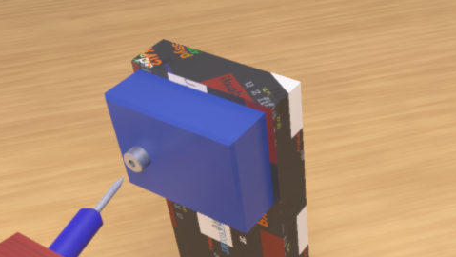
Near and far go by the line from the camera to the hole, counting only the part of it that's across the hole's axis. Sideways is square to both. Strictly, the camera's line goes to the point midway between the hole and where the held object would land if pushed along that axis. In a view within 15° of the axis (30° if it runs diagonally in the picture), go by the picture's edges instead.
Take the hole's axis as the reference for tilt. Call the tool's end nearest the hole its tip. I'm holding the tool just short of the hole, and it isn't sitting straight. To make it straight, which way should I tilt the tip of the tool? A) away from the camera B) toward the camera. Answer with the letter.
B
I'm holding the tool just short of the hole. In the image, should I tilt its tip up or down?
Down
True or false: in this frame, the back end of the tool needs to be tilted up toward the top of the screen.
True
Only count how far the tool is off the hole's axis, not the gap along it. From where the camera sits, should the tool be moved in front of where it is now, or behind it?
in front
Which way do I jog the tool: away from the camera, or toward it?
toward
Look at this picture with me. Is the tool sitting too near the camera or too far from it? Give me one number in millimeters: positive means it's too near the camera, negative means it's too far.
-3.1 mm
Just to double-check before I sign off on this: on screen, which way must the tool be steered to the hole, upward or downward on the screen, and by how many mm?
Upward, 1.7 mm
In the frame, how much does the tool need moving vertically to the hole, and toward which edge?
1.7 mm, toward the top edge
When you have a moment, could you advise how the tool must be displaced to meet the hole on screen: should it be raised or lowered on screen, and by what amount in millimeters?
Raised, 1.7 mm
